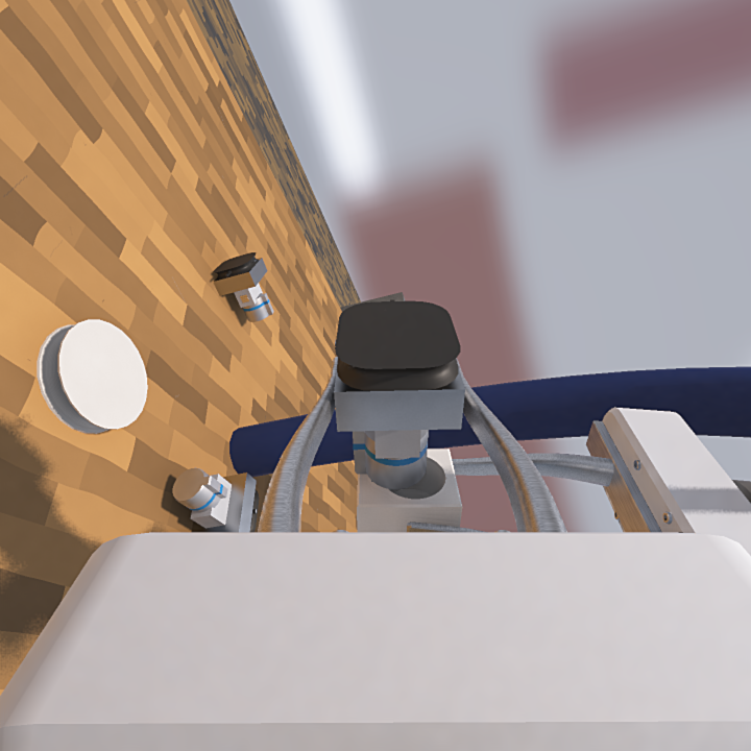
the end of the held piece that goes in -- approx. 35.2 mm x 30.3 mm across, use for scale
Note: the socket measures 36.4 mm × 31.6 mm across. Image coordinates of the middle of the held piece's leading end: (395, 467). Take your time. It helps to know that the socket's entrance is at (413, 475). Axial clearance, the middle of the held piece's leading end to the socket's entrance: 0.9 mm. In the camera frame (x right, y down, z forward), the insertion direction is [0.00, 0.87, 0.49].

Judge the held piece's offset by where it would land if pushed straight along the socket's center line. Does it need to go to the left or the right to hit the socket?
right
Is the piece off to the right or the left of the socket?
It's off to the left.
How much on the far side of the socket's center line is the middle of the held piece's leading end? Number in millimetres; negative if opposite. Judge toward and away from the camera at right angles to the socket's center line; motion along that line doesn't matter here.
4
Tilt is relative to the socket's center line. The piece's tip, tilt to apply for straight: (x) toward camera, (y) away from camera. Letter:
x
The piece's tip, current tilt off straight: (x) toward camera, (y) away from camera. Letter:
y
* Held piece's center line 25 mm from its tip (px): (395, 428)
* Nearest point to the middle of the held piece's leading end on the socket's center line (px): (413, 473)
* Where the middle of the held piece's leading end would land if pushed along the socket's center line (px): (395, 469)
